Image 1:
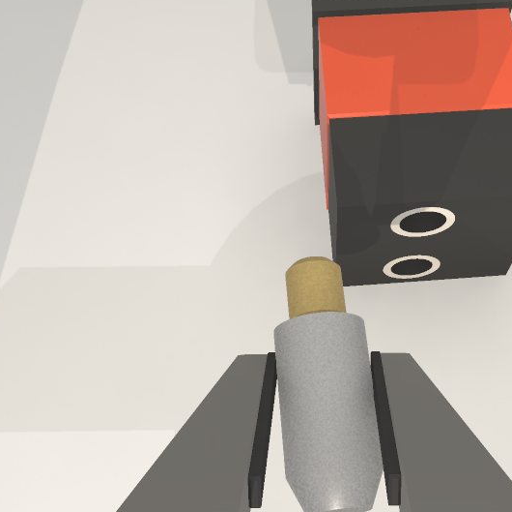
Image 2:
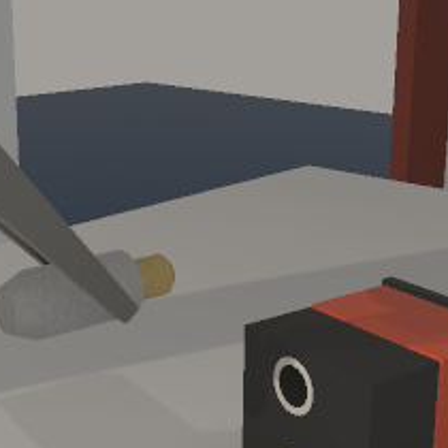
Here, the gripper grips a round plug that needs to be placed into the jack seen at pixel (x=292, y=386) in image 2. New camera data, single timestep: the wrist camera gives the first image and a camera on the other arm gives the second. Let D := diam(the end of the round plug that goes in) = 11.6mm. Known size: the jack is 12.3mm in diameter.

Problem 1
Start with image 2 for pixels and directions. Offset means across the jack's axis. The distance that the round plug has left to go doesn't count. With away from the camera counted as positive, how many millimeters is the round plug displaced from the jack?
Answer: 13 mm

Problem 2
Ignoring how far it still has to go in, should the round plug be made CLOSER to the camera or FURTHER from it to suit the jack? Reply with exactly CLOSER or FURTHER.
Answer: CLOSER

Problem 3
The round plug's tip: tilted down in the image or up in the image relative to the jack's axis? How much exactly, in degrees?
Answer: Up, 1°

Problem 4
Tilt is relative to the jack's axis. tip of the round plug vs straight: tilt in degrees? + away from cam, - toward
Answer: +2°

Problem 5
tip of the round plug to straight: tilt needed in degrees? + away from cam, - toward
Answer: -2°
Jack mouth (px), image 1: [422, 222]
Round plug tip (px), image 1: [312, 264]
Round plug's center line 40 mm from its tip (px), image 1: [333, 461]
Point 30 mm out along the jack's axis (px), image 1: [439, 333]
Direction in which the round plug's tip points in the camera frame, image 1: [-0.12, -0.89, 0.45]
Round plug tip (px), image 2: [166, 273]
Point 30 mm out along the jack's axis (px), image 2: [206, 415]
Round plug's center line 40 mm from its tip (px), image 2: [37, 303]
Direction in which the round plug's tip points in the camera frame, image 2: [0.74, -0.15, 0.65]
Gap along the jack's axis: 23 mm
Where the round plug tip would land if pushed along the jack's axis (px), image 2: [230, 259]
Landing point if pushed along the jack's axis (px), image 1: [305, 171]

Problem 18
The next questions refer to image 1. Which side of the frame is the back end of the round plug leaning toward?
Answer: Right

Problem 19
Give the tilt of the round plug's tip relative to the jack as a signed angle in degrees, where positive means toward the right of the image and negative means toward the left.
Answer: -2°
